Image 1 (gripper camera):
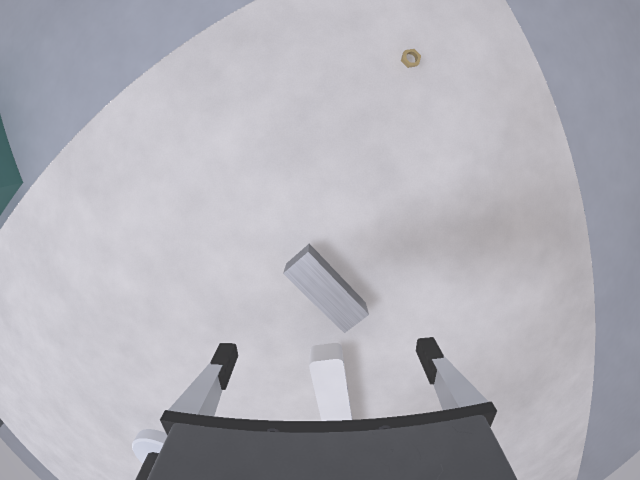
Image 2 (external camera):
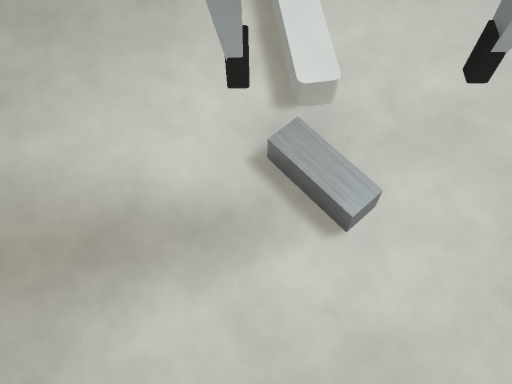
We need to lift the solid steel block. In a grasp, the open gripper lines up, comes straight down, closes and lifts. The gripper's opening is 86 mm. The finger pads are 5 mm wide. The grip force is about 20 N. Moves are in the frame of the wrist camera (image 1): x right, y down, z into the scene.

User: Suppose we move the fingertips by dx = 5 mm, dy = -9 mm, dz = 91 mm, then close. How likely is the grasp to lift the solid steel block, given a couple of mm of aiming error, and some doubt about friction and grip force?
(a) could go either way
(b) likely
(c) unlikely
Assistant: a

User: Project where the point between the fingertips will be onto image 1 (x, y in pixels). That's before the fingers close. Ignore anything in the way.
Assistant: [330, 296]

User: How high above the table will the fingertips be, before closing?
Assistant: 20 mm

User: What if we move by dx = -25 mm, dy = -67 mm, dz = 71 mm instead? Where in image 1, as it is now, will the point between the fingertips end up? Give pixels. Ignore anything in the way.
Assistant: [287, 216]

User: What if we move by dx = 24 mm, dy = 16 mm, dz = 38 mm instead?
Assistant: [364, 352]

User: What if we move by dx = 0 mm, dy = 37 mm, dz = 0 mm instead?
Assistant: [326, 415]
